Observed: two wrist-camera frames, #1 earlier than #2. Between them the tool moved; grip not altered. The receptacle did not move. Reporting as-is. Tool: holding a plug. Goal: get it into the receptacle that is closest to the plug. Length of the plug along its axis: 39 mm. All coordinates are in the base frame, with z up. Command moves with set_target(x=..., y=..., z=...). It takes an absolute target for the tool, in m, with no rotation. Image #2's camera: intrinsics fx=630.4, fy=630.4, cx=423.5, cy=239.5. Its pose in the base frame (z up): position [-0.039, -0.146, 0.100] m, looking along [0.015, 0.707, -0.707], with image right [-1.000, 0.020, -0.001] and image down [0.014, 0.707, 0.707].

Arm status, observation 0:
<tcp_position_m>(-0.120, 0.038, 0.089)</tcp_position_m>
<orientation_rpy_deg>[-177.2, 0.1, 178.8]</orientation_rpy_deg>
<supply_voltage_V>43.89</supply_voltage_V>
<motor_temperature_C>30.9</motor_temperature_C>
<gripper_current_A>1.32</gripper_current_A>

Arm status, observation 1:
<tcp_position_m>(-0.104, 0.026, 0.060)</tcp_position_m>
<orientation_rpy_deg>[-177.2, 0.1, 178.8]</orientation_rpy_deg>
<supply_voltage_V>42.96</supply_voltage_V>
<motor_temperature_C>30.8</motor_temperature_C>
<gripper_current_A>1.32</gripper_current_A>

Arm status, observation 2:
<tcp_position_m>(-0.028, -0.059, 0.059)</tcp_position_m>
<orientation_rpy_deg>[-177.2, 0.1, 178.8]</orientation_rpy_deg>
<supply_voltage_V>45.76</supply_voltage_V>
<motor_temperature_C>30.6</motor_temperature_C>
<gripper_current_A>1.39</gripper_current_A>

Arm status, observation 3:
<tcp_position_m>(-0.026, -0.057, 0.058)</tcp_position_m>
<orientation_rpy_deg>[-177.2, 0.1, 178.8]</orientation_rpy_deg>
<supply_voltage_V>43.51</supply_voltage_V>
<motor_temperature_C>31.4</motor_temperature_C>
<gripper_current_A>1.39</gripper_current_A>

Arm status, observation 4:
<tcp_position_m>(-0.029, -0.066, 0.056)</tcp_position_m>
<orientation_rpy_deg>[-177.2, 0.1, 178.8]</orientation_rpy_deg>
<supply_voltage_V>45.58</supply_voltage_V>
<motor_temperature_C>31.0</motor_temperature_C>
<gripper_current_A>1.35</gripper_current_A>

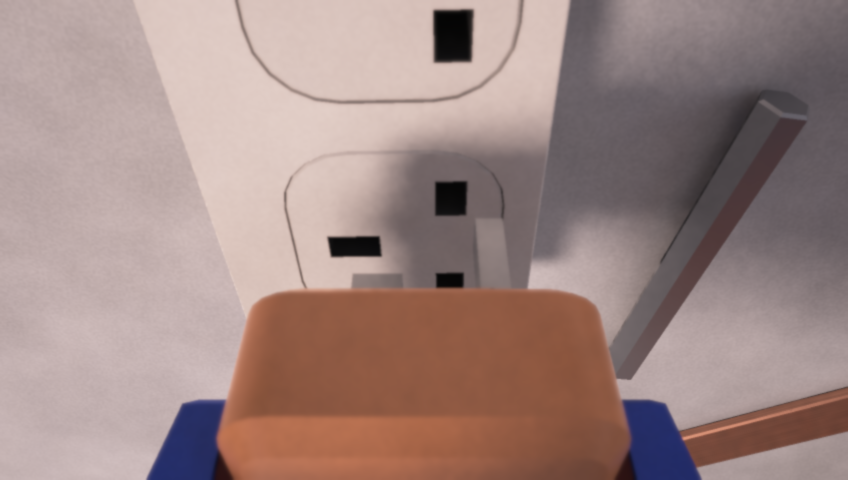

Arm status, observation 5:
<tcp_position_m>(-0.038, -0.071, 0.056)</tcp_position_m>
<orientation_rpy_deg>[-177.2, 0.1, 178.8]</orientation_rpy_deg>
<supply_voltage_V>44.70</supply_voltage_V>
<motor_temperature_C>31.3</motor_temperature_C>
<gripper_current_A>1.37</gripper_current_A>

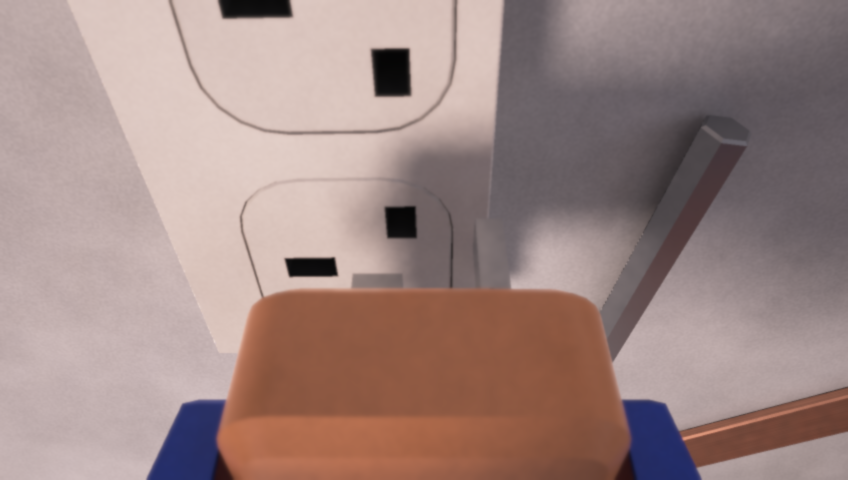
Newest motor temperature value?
31.3 C
